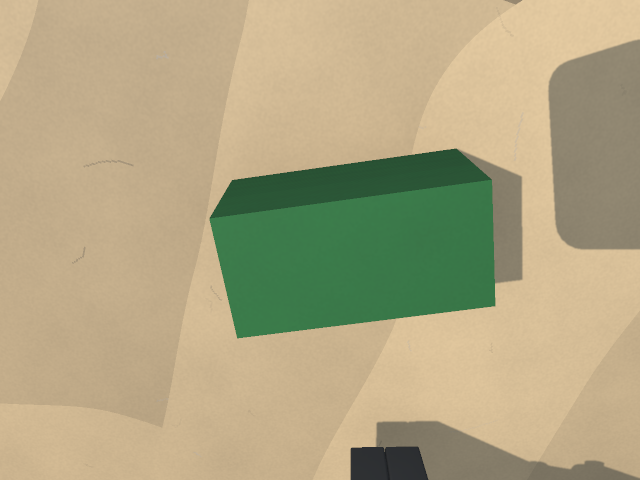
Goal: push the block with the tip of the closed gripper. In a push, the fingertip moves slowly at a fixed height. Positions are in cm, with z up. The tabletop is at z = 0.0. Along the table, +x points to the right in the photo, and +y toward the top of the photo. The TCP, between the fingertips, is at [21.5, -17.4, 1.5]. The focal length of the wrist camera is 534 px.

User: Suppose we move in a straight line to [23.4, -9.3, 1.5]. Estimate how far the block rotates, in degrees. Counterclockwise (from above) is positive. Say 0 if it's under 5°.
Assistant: 49
